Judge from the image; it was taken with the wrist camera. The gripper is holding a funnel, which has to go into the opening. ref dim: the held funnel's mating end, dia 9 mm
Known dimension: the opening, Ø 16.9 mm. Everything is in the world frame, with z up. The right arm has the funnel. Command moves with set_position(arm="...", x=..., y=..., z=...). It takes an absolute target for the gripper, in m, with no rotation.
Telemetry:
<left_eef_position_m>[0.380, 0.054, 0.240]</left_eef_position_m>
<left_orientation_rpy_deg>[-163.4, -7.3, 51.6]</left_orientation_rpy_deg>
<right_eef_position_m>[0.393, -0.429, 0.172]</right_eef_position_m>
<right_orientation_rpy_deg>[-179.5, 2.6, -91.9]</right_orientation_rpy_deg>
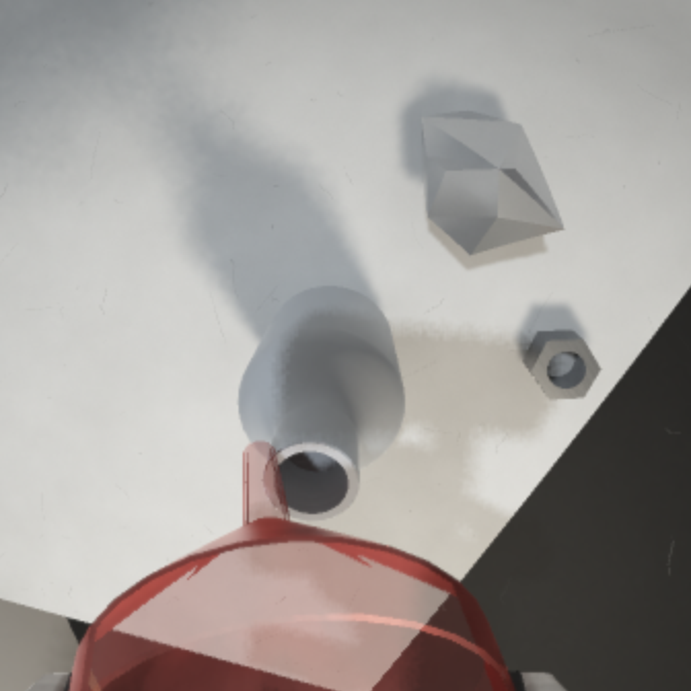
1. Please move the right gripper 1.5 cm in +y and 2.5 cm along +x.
set_position(arm="right", x=0.418, y=-0.414, z=0.172)
